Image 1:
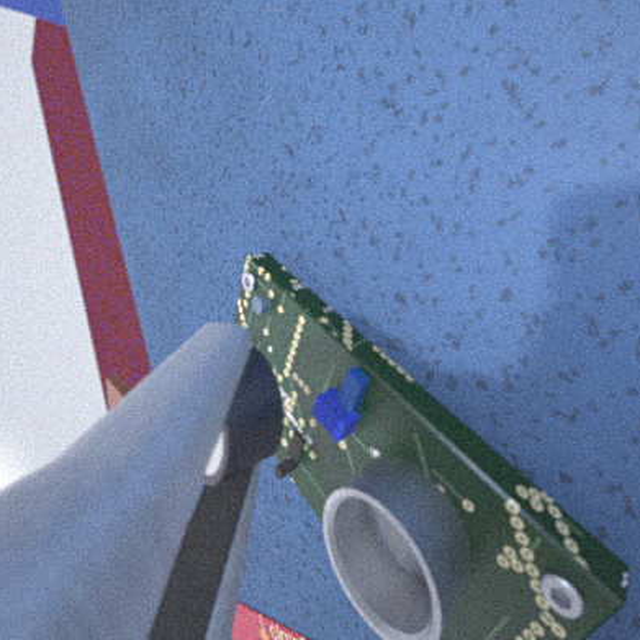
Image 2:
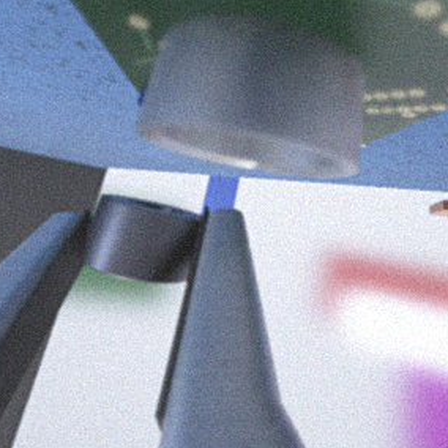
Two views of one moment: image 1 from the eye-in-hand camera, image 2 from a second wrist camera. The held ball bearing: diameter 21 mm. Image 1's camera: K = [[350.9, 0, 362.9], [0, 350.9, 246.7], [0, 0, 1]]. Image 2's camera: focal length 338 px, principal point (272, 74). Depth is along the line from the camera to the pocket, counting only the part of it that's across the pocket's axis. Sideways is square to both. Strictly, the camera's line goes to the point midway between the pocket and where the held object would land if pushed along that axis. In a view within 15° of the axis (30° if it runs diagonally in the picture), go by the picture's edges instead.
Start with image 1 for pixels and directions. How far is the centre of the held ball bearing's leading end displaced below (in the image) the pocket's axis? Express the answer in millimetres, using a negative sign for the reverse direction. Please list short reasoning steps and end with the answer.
Leading end at (252, 399), pocket at (373, 566)
Gap along the axis ≈ 8.1 mm
Pushed straight in, it lands at (286, 383)
Its miss has a component of 199.3 px up in the image
Scale that way ≈ 5.72 px/mm
Offset = 199.3 / 5.72 = 34.8 mm
Final answer: -34.8
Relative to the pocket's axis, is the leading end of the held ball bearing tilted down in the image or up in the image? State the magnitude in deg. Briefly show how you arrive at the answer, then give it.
Leading end at (252, 399)
10 mm back along its center line: (199, 419)
If it were straight, that would be at (200, 424)
The difference has a component of 4.3 px up in the image
At about 5.81 px/mm, that's 4.3 / 5.81 = 0.7 mm
Its back end leans asin(0.7 / 10) = 4° that way, so its leading end points down in the image
Final answer: Down, 4°
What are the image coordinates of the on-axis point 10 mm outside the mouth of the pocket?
(333, 617)
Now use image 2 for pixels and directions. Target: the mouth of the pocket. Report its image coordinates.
(246, 155)
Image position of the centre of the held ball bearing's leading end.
(157, 207)
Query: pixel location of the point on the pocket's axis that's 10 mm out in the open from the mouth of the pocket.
(229, 247)
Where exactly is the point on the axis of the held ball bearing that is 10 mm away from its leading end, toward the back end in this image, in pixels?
(138, 263)
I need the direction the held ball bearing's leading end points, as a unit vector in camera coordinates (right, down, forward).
[0.23, -0.91, 0.33]
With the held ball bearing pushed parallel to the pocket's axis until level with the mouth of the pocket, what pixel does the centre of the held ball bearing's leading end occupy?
(168, 165)
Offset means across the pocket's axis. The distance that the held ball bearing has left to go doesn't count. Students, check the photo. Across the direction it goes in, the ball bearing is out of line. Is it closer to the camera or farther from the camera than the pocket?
Farther
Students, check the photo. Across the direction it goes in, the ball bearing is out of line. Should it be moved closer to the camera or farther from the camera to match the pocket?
Closer
